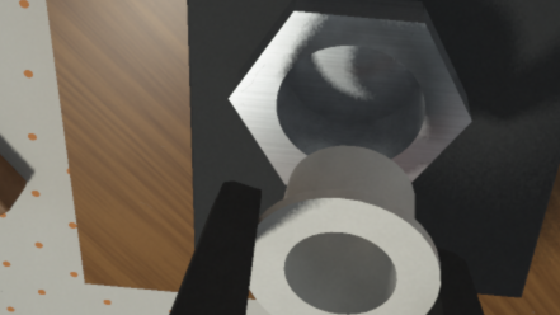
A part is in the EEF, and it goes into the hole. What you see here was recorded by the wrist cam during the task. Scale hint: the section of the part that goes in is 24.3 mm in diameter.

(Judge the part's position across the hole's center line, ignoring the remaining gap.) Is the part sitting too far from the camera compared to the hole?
Yes

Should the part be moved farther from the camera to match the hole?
No

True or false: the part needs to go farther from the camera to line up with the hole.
False

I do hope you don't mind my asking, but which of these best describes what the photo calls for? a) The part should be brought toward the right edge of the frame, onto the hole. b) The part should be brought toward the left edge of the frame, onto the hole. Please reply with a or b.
b

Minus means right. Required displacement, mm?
1.0 mm

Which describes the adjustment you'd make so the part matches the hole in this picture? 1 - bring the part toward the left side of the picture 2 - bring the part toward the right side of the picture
1

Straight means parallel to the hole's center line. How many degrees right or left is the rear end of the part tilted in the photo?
3° left.

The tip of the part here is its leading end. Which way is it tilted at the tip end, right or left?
right

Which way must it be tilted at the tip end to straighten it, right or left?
left
